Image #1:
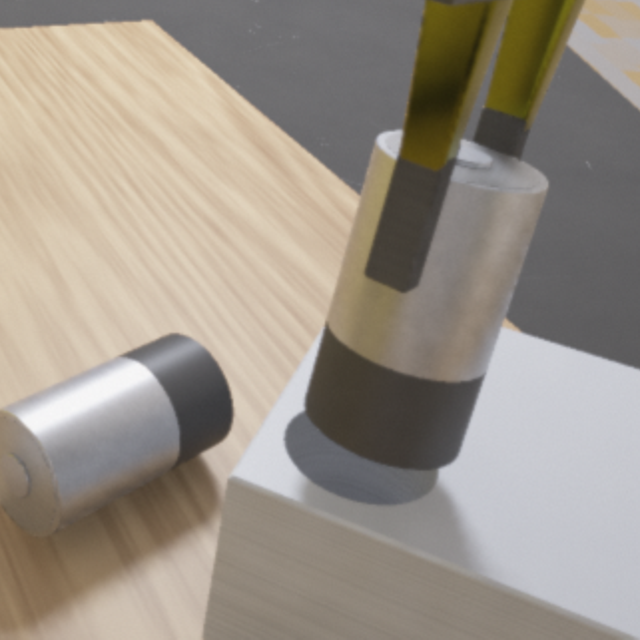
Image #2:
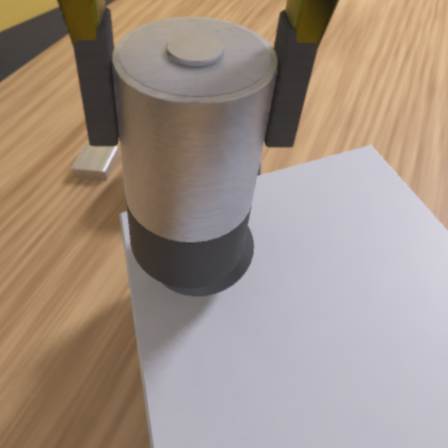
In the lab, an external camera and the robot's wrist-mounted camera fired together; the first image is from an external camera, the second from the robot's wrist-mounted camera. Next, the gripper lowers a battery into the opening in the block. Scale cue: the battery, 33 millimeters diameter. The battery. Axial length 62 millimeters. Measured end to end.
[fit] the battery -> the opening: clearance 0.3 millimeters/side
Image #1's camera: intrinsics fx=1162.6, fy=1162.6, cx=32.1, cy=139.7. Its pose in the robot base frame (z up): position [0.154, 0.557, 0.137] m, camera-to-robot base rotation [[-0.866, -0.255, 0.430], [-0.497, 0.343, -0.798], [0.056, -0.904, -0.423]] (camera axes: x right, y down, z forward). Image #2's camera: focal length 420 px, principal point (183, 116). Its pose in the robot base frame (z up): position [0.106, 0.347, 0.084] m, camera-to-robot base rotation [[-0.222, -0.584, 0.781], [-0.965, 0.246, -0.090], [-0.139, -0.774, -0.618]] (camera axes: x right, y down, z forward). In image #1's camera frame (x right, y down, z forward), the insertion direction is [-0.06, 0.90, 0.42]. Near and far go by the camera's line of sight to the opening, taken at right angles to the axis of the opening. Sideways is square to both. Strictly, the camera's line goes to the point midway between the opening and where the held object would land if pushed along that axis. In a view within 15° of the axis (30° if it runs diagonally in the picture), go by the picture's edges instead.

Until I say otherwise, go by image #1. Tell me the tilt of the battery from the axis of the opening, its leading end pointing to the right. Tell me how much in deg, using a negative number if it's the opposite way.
-4
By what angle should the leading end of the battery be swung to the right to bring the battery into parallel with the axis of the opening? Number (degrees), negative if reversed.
4
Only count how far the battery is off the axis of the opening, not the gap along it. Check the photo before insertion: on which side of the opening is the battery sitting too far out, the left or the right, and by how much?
The right, 2.8 mm
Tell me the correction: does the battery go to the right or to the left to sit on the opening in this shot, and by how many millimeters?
To the left, 2.8 millimeters
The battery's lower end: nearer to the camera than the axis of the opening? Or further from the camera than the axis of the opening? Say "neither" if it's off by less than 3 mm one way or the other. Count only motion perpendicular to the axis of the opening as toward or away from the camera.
Nearer
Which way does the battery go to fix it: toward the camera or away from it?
Away from the camera, 3.8 mm.
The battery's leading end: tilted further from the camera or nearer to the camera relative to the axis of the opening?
Nearer
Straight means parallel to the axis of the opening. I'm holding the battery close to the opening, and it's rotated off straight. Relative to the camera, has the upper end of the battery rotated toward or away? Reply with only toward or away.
away
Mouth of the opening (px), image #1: (360, 451)
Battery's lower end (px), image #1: (380, 425)
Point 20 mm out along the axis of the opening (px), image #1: (376, 377)
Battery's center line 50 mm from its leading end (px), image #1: (445, 210)
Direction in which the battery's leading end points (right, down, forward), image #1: [-0.17, 0.93, 0.31]
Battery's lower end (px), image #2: (187, 235)
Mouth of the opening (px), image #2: (200, 245)
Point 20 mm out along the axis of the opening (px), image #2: (191, 204)
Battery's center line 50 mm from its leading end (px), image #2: (192, 96)
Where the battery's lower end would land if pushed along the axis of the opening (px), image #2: (192, 256)
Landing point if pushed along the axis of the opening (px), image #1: (370, 465)
